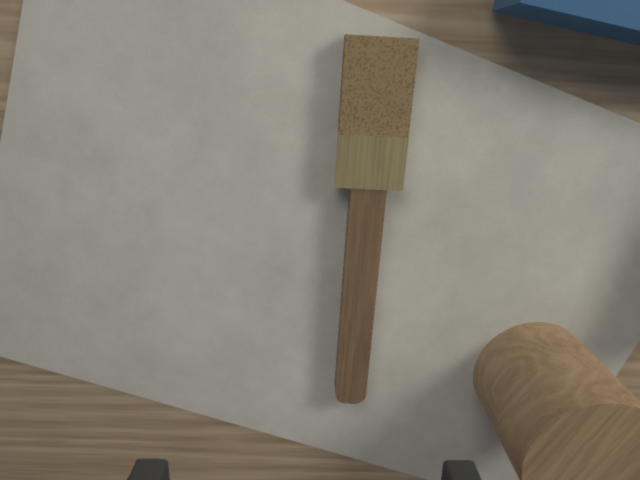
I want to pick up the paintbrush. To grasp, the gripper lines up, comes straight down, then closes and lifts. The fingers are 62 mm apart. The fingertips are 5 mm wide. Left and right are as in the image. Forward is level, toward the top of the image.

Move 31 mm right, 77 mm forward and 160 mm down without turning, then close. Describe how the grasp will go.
It's held firmly, and lifts cleanly.

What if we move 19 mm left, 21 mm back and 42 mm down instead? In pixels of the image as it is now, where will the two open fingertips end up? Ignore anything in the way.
(153, 422) and (346, 423)

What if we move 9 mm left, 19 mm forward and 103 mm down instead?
(210, 241) and (361, 243)
